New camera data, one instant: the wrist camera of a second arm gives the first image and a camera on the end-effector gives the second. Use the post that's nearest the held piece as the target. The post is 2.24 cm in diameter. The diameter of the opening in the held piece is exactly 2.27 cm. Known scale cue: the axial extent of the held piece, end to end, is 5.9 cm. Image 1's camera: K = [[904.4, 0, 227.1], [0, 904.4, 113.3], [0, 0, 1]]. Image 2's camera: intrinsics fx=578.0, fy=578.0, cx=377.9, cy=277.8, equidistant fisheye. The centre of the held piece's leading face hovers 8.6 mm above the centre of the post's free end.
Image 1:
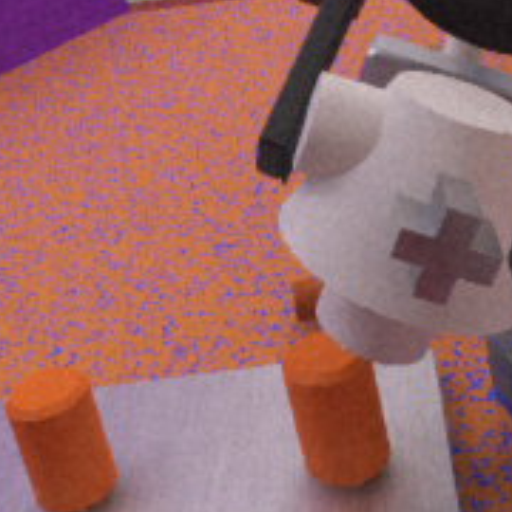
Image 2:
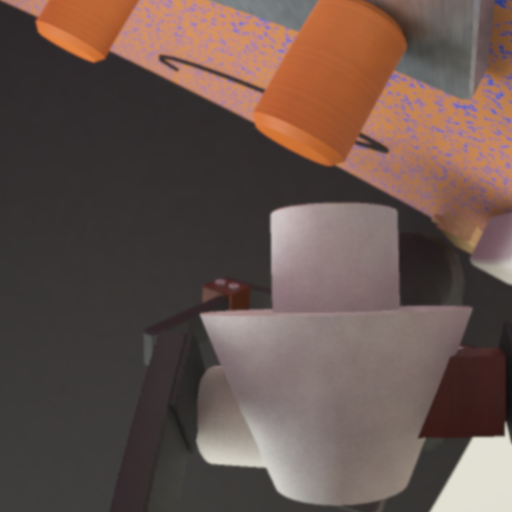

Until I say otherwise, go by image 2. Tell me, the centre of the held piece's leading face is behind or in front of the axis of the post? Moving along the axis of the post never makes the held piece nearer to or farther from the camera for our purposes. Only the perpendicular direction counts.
behind
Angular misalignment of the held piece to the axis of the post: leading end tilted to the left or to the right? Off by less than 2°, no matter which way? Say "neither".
left
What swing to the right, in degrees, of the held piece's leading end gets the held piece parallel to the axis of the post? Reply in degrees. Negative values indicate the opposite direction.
27.7
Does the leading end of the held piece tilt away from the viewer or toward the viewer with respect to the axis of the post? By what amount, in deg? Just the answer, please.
7.7° away
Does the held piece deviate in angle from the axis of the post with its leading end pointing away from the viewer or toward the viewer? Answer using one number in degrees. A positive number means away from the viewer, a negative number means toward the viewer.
7.7
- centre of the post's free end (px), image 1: [323, 351]
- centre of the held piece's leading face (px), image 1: [371, 327]
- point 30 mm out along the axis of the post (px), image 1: [299, 242]
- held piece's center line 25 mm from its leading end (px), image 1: [407, 237]
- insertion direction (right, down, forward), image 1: [0.22, 0.93, 0.29]
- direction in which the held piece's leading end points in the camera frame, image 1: [-0.26, 0.89, 0.37]
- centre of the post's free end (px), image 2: [294, 145]
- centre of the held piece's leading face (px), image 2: [334, 212]
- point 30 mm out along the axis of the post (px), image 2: [229, 271]
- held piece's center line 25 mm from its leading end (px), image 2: [336, 328]
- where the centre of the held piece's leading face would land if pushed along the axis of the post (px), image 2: [352, 177]
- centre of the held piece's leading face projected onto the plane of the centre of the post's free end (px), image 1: [377, 359]
